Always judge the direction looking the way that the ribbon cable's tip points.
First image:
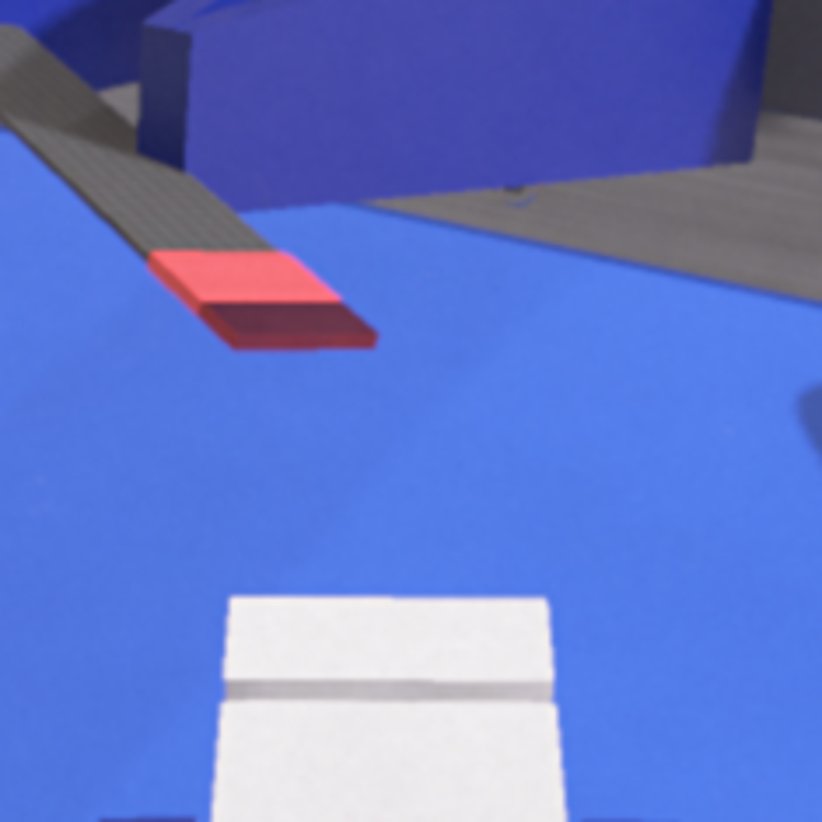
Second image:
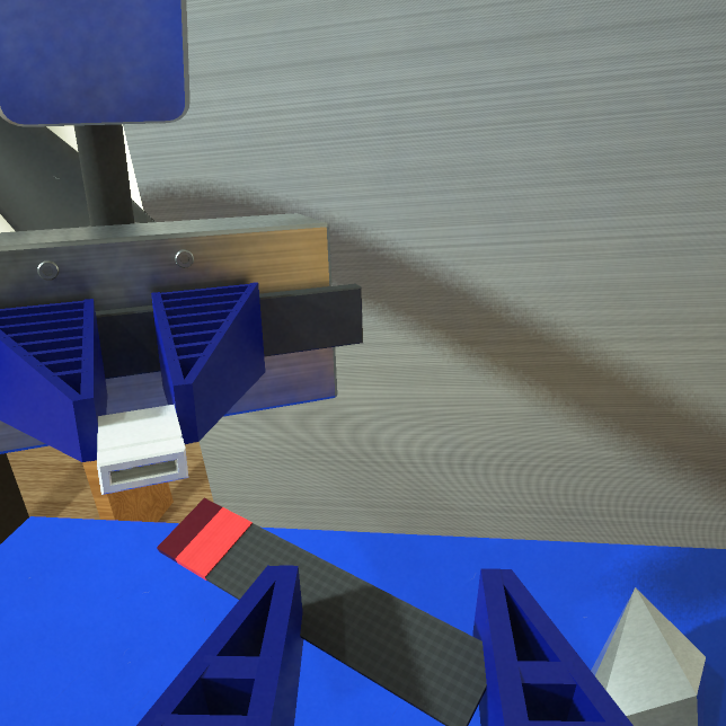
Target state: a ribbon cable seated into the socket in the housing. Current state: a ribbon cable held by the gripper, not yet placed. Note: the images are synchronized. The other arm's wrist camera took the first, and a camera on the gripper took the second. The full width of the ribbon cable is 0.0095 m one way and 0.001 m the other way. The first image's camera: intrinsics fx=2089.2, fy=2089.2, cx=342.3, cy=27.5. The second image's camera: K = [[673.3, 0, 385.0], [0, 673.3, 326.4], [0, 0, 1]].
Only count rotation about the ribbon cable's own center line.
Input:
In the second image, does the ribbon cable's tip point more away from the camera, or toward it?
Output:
Away
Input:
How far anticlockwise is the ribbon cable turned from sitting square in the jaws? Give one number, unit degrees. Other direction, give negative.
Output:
19
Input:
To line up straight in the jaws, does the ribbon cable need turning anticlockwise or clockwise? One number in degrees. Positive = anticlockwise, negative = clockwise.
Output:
-19
